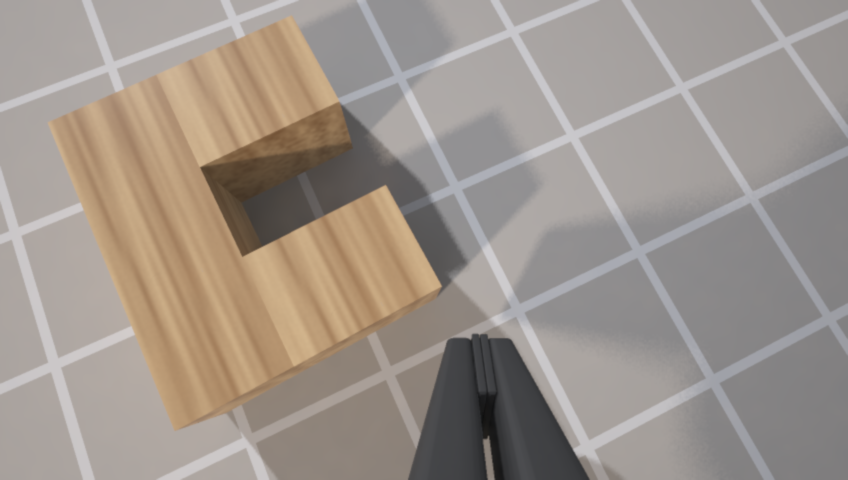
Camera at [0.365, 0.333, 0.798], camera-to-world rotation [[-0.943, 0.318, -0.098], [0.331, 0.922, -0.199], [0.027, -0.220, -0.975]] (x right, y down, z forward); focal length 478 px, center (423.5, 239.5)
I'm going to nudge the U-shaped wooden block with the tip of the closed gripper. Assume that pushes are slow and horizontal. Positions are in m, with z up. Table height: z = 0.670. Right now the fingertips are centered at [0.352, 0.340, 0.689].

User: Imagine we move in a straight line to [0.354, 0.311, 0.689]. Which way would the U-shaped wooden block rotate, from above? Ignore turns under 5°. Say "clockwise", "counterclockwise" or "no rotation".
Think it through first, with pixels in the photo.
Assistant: The push goes from [476, 357] to [424, 239].
In the photo, it goes mostly up.
The center of mass is at [247, 223]. Projected to the push's height, it's at [239, 217].
The push's line passes right of the center of mass.
Pushing up, right of the center of mass, turns it counterclockwise.
Answer: counterclockwise
